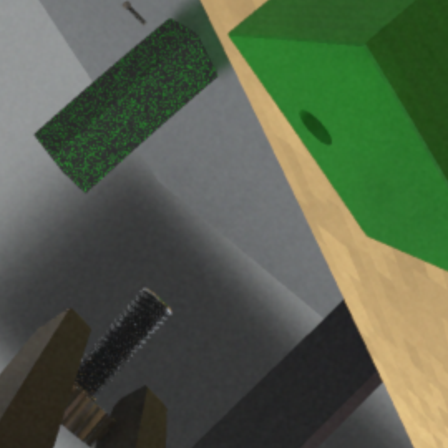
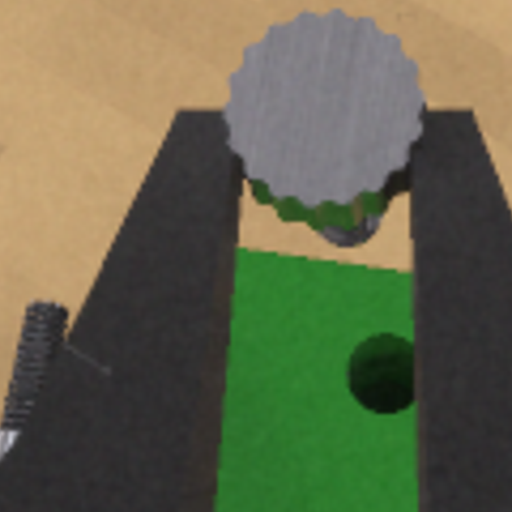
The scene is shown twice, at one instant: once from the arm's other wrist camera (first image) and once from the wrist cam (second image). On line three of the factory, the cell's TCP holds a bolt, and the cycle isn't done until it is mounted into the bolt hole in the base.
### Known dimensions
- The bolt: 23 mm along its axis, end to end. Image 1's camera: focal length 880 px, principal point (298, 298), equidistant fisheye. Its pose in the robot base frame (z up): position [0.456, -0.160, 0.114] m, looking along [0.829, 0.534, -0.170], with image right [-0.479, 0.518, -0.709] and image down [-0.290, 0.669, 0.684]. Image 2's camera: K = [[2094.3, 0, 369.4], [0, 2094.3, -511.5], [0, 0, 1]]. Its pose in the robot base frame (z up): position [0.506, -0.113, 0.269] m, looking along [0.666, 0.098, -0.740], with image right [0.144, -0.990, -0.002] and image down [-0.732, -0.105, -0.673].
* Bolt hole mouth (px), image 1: (315, 127)
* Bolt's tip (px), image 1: (158, 299)
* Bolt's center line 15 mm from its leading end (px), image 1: (92, 375)
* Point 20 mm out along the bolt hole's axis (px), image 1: (222, 212)
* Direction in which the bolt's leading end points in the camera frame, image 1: [0.63, -0.74, 0.23]
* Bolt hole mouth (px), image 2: (386, 373)
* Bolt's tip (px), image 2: (347, 211)
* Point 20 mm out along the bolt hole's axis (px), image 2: (386, 288)
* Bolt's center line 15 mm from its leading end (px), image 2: (333, 145)
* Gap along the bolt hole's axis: 36.0 mm
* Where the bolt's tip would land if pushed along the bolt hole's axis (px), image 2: (351, 374)
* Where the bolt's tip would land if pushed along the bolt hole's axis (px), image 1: (327, 143)

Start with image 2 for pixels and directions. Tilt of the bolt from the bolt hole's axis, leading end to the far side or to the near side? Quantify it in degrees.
5.2° to the far side

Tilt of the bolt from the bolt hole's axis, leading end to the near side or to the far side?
Far side

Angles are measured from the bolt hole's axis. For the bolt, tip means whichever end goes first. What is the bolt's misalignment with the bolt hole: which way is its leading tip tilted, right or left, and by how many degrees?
Right, 3.6 degrees

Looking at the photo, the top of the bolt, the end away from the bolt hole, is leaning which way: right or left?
left

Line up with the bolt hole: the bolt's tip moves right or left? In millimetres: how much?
3.2 mm right

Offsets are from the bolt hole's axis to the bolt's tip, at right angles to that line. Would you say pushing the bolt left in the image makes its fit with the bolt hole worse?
Yes

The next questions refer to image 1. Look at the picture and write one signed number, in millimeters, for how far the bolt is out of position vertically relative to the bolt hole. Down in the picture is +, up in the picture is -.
+3.1 mm

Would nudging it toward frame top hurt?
No

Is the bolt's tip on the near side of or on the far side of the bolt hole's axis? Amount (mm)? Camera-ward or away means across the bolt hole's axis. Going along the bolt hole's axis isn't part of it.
0.9 mm to the far side

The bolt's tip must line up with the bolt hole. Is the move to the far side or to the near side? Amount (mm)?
0.9 mm to the near side
